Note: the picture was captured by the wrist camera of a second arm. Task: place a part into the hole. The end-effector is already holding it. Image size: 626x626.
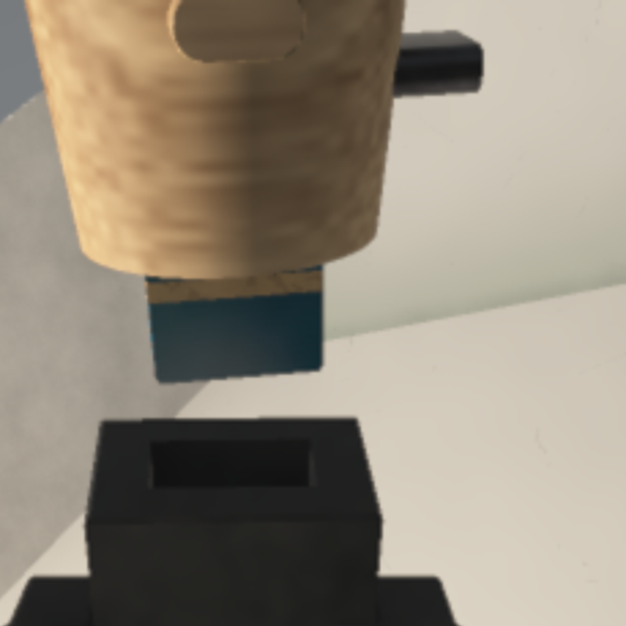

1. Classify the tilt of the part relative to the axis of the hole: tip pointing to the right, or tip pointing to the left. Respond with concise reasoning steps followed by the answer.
Tip at (235, 360)
10 mm back along its center line: (227, 206)
If it were straight, that would be at (234, 207)
The difference has a component of 6.8 px to the left
At about 16.15 px/mm, that's 6.8 / 16.15 = 0.4 mm
Its tail end leans asin(0.4 / 10) = 2° that way, so its tip points to the right
So: Right
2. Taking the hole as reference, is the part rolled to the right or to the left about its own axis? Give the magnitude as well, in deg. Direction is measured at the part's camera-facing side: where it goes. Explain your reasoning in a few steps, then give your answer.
Across its tip, its midline runs from (157, 366) to (312, 354)
Matched to the hole, that would run from (157, 364) to (313, 356)
So it's rolled about 4° to the right
So: Right, 4°
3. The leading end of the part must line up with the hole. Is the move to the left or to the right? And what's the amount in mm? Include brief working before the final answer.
Tip at (235, 360), hole at (231, 462)
Gap along the axis ≈ 7.6 mm
Pushed straight in, it lands at (236, 462)
Its miss has a component of 4.3 px to the right
Scale that way ≈ 14.03 px/mm
Offset = 4.3 / 14.03 = 0.3 mm
So: Left, 0.3 mm
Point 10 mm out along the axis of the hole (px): (230, 327)
